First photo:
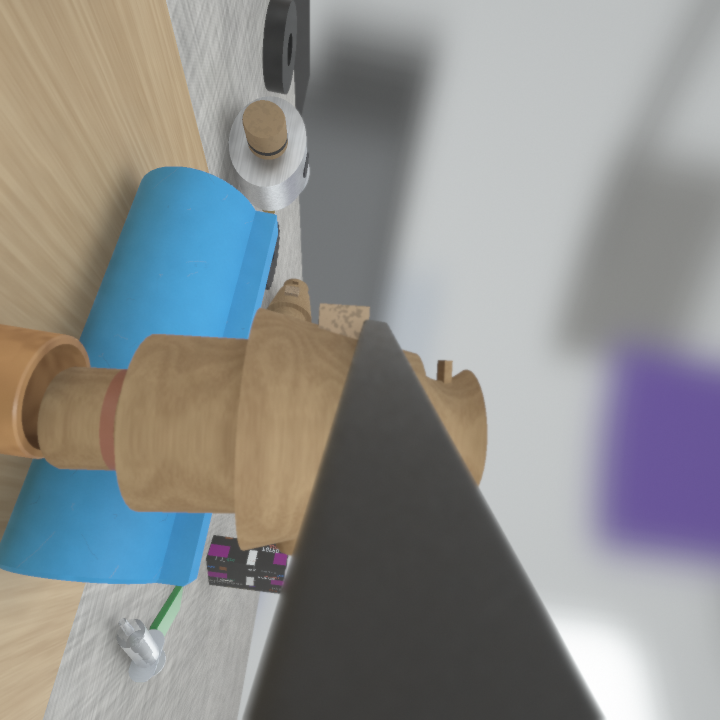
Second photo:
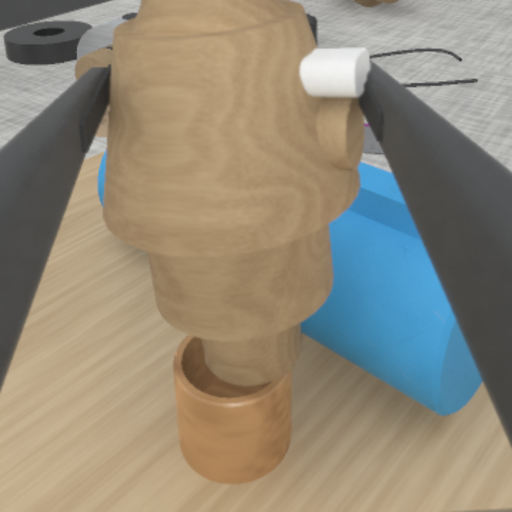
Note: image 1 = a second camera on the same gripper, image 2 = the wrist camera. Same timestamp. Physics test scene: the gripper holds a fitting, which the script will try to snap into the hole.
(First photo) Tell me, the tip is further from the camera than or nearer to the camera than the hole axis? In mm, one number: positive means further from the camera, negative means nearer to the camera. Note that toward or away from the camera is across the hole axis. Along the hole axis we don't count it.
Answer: +2.6
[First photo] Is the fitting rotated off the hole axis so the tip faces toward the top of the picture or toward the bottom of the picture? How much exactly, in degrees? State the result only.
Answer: 6.6° down
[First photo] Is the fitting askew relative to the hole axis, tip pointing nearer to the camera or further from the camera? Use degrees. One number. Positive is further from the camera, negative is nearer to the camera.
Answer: -0.5
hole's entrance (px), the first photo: (58, 396)
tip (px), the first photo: (66, 416)
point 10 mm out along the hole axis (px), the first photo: (108, 404)
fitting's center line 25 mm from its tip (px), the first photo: (191, 421)
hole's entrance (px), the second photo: (232, 357)
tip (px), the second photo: (253, 351)
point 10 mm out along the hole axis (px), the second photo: (230, 318)
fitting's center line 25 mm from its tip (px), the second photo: (239, 247)
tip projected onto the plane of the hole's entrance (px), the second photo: (254, 356)
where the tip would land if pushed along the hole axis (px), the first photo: (60, 416)
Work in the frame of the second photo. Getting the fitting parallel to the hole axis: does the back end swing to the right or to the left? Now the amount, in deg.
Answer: 5.1° right
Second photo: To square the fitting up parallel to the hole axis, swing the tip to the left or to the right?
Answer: left
